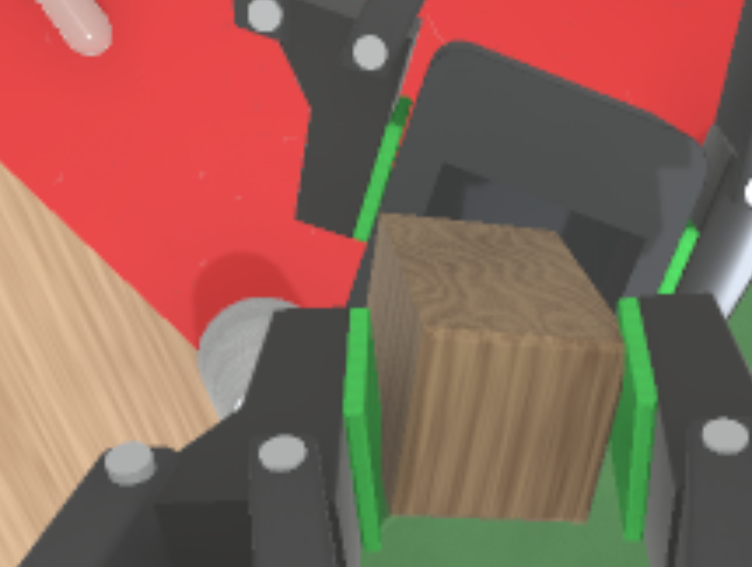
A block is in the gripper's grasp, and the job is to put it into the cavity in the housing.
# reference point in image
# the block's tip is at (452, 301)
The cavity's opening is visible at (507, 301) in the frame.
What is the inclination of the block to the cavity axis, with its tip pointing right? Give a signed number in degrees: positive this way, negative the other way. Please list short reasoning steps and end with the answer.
Tip at (452, 301)
30 mm back along its center line: (498, 403)
If it were straight, that would be at (451, 363)
The difference has a component of 46.6 px right
At about 8.42 px/mm, that's 46.6 / 8.42 = 5.5 mm
Its tail end leans asin(5.5 / 30) = 11° that way, so its tip points left
Answer: -11

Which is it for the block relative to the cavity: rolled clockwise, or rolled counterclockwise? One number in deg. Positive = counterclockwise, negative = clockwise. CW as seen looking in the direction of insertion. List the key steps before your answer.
Across its tip, its midline runs from (373, 294) to (529, 308)
Matched to the cavity, that would run from (377, 280) to (524, 321)
So it's rolled about 11° counterclockwise
Answer: 11

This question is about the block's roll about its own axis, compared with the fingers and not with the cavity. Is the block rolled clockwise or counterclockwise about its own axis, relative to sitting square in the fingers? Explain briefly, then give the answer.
Across its tip, its midline runs from (373, 294) to (529, 308)
Square in the fingers, that would run from (373, 310) to (530, 292)
So it's rolled about 12° clockwise
Answer: clockwise

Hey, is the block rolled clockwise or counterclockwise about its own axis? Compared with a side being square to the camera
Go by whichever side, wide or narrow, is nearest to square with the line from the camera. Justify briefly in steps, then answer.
Across its tip, its midline runs from (373, 294) to (529, 308)
Square to the camera, that would run from (379, 334) to (525, 268)
So it's rolled about 32° clockwise
Answer: clockwise

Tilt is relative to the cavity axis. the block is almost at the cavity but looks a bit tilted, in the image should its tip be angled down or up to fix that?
its tip should be angled down.

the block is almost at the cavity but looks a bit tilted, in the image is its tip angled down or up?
its tip is angled up.

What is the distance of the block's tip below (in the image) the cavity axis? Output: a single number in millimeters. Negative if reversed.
-2.8

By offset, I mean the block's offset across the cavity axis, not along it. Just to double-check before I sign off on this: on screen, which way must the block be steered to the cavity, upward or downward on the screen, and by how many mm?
Downward, 2.8 mm

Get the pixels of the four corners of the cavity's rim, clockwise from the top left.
(443, 161), (646, 238), (566, 429), (371, 361)

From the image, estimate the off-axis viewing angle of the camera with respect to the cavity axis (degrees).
14°

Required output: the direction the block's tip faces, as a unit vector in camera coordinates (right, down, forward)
[-0.21, -0.50, 0.84]

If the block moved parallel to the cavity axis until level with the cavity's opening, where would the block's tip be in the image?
(453, 283)
